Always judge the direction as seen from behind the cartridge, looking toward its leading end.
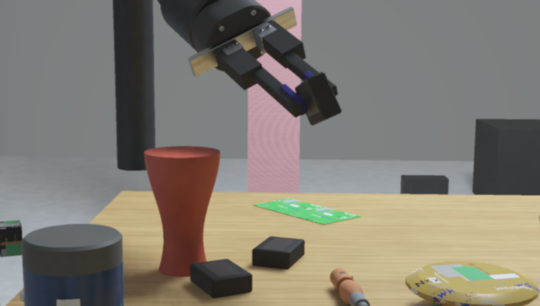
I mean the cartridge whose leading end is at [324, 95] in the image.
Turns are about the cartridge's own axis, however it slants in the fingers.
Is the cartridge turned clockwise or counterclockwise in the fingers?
counterclockwise
